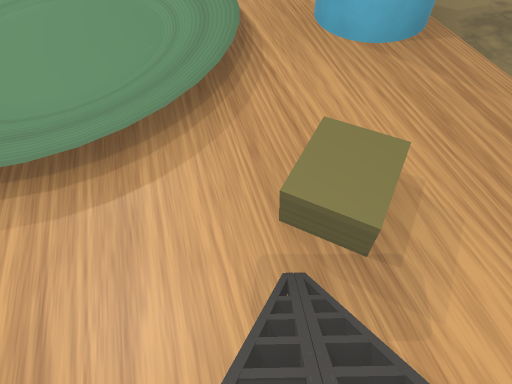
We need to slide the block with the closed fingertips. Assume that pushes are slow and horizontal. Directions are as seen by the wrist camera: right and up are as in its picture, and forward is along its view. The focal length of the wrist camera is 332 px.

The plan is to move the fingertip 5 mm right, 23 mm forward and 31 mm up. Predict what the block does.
It slides, and turns clockwise by about 20° (seen from above).

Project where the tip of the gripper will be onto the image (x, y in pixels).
[298, 196]

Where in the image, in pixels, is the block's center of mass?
[343, 182]
